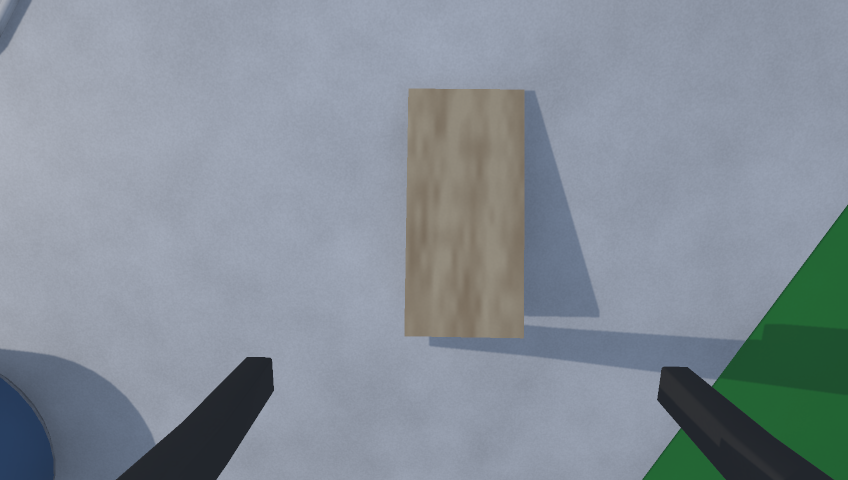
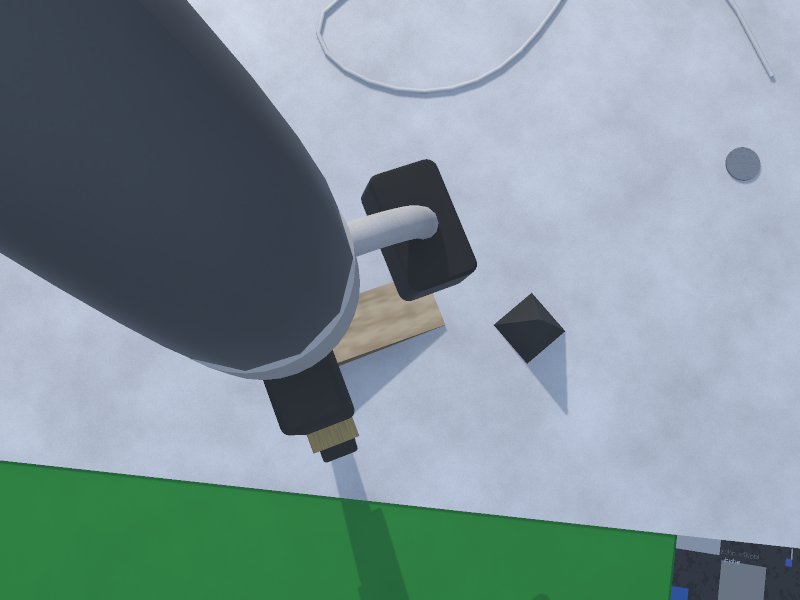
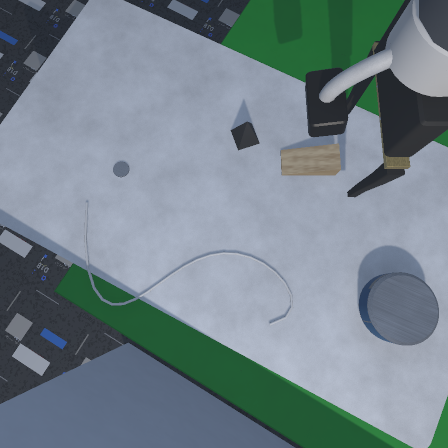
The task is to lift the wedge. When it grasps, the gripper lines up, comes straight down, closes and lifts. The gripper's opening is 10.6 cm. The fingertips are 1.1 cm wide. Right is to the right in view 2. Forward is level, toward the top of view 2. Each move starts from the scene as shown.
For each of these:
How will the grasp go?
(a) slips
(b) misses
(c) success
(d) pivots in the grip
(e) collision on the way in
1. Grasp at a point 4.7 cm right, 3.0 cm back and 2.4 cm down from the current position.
e
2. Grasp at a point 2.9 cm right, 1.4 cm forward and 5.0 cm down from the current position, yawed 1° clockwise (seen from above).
e
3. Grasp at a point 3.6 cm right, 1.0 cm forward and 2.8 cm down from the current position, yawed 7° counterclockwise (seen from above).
c
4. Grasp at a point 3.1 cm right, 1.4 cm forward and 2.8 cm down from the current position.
c
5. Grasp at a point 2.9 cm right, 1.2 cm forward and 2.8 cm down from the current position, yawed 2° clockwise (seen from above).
c
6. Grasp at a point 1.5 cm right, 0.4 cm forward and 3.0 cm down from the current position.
c
